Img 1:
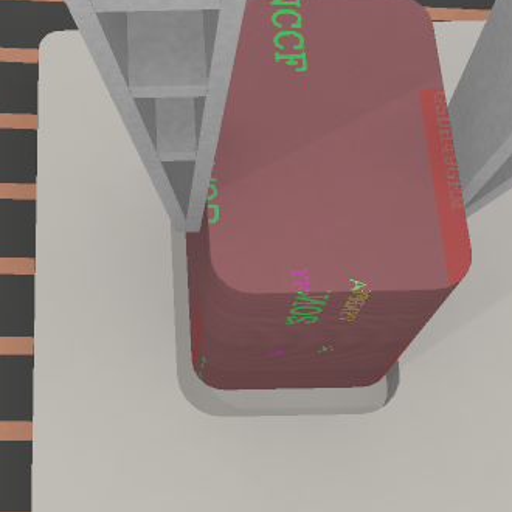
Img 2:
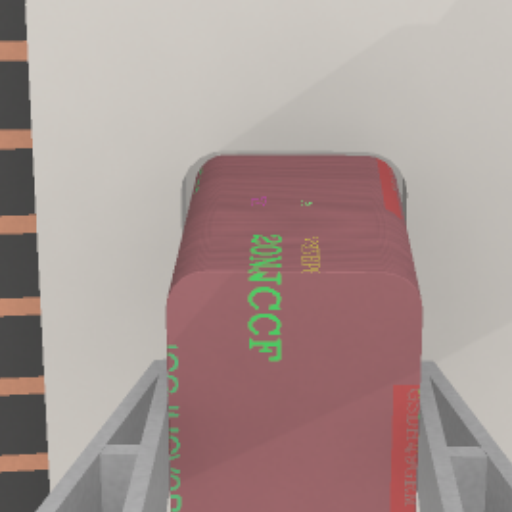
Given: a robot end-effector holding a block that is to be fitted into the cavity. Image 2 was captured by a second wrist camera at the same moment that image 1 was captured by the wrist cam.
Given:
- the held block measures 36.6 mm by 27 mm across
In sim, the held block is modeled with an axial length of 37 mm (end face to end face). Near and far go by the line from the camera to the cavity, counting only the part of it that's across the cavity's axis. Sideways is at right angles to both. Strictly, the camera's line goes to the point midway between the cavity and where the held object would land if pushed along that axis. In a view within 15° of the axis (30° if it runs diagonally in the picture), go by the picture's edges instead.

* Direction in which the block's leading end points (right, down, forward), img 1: [0.02, 0.40, 0.92]
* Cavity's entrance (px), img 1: x=279, y=277
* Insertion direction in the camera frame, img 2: [0.01, -0.26, 0.97]
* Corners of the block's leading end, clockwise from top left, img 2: x=194, y=154, x=398, y=155, x=391, y=404, x=198, y=402
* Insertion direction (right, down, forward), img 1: [0.02, 0.40, 0.92]
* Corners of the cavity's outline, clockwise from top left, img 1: x=167, y=155, x=370, y=151, x=405, y=413, x=178, y=417
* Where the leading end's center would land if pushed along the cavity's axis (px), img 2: x=295, y=278
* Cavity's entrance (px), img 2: x=293, y=290
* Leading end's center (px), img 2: x=295, y=282
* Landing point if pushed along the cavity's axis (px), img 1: x=280, y=266
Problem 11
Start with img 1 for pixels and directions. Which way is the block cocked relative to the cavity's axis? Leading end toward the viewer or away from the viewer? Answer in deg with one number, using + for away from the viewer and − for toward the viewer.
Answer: 0.1
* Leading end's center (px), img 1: x=281, y=263
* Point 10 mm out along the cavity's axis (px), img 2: x=293, y=323
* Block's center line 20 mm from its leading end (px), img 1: x=303, y=202
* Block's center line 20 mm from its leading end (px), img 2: x=294, y=352
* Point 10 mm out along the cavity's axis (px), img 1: x=289, y=249
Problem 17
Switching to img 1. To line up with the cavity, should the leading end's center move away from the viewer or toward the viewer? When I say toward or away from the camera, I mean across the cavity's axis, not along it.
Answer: Toward
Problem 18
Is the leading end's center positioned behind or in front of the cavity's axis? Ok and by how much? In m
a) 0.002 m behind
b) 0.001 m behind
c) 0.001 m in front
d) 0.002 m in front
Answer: a
